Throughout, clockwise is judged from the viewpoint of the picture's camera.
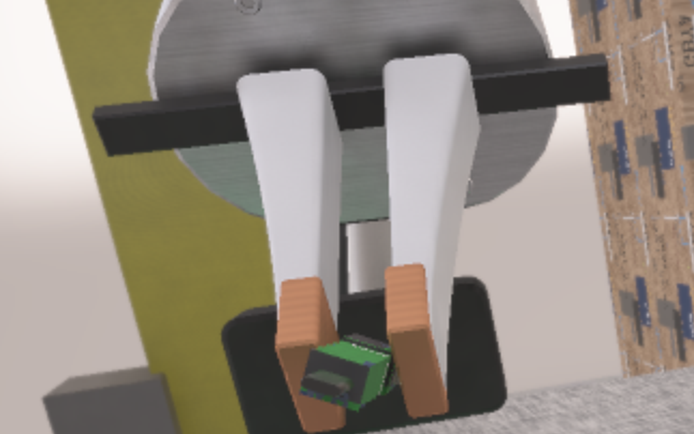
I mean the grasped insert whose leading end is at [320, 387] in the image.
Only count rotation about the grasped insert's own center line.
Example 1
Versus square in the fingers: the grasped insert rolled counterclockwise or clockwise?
clockwise

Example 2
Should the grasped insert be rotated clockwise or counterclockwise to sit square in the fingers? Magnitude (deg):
26 degrees counterclockwise
